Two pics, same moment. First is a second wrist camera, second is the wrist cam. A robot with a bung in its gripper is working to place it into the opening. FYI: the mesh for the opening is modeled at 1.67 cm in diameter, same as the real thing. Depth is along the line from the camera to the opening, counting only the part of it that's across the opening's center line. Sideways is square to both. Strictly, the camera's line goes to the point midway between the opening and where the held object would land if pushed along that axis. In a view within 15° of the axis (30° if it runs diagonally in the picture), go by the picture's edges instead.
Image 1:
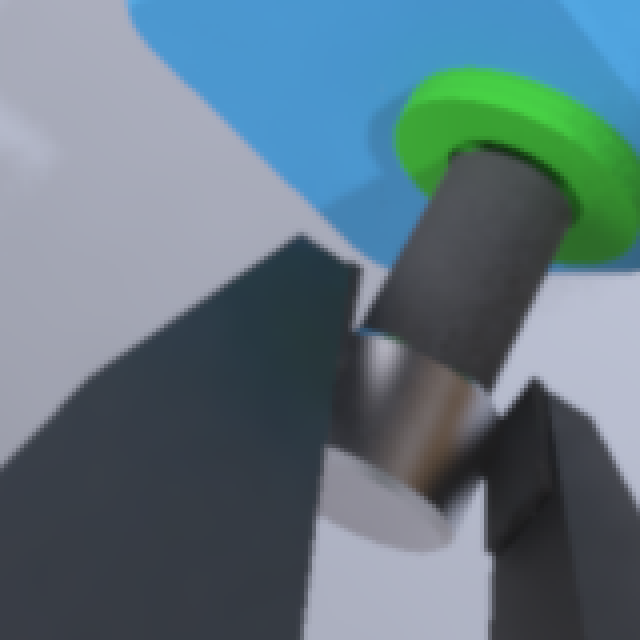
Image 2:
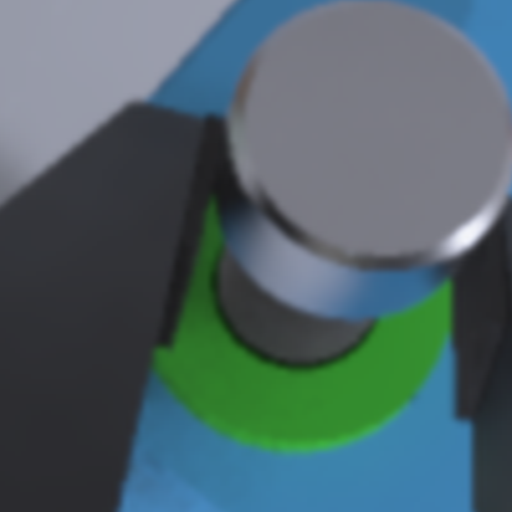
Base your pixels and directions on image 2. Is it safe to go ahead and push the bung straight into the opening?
Yes. It's lined up and straight, so push it straight in.
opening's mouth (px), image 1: (513, 186)
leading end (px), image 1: (510, 193)
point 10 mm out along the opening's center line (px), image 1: (478, 257)
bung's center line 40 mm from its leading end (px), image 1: (355, 494)
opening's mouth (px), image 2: (298, 285)
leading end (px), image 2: (299, 282)
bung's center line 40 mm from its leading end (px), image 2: (375, 132)
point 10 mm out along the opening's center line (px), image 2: (313, 254)
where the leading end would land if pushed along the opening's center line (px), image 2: (298, 285)
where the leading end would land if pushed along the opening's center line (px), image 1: (513, 186)
